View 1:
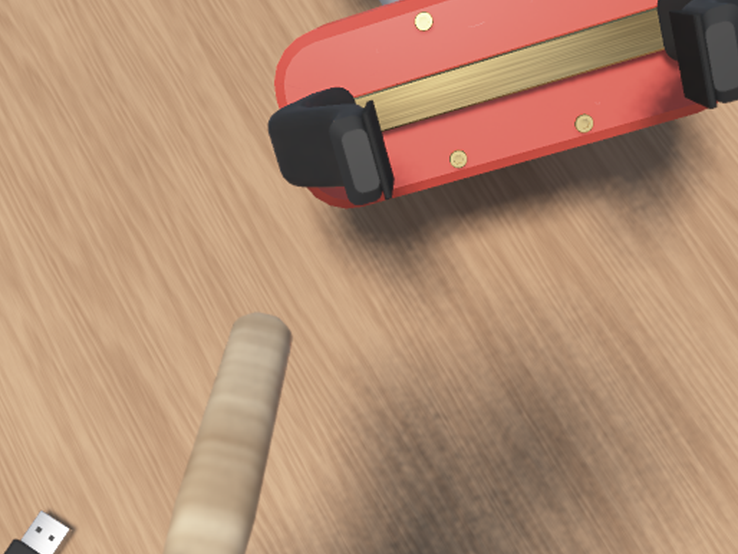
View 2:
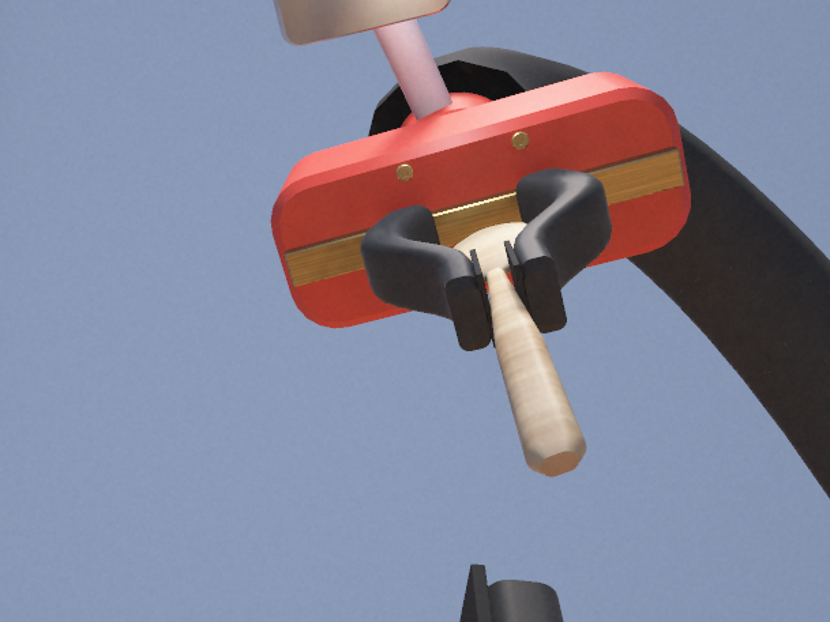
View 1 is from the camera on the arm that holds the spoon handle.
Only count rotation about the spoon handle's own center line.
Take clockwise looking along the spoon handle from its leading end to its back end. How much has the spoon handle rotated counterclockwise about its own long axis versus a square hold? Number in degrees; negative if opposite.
+9

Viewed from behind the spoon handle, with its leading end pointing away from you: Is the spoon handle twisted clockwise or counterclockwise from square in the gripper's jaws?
Clockwise

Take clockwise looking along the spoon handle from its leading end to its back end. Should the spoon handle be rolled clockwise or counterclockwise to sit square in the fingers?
Clockwise
